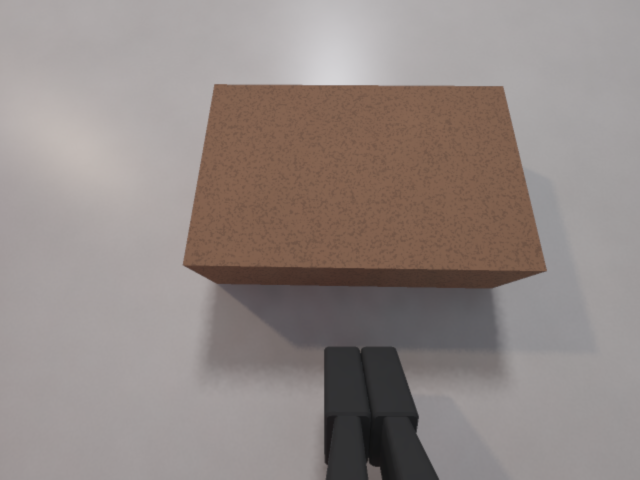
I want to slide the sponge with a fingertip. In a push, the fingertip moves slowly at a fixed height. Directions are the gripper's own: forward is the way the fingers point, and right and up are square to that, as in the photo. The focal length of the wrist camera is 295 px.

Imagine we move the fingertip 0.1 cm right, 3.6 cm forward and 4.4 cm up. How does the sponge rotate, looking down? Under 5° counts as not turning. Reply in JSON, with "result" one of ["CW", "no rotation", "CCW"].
{"result": "no rotation"}

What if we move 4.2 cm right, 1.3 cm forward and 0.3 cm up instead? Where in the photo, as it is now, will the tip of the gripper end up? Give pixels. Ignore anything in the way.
(488, 331)
